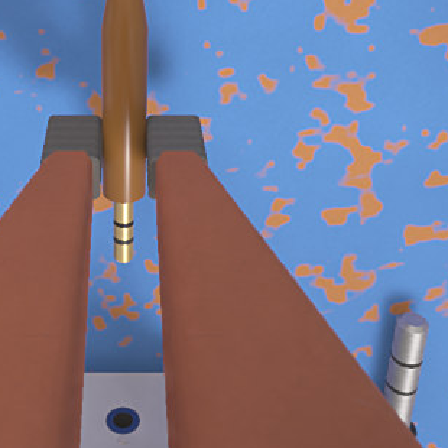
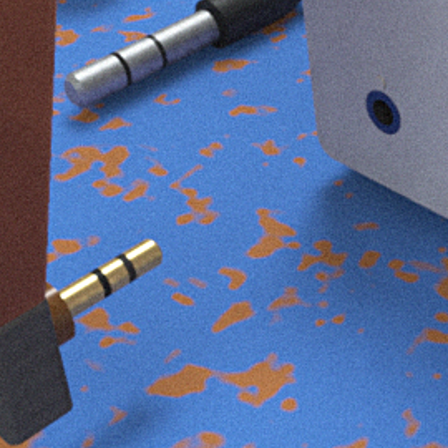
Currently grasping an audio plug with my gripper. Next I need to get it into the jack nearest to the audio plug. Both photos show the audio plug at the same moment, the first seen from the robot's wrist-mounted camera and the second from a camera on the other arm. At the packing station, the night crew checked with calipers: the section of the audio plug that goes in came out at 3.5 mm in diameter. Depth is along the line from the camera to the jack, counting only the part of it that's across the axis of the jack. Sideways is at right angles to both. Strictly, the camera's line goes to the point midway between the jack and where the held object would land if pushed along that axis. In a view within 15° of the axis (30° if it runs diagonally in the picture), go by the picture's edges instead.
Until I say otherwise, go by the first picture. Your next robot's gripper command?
It's lined up and straight, so slide it straight in.
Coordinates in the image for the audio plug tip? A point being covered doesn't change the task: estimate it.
(123, 258)
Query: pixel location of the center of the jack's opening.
(122, 420)
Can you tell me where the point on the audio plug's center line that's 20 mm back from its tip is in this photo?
(124, 160)
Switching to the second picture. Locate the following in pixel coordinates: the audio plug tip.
(156, 249)
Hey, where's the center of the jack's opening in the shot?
(383, 112)
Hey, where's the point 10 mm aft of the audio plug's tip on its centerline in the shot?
(86, 291)
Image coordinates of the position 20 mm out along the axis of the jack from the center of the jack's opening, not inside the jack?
(274, 178)
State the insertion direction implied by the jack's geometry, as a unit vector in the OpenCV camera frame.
[0.71, -0.37, 0.59]
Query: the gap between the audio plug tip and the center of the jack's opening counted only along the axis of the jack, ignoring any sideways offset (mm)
39
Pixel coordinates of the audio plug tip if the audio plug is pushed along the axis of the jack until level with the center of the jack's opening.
(382, 112)
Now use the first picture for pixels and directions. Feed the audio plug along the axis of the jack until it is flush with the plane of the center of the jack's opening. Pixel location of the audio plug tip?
(123, 420)
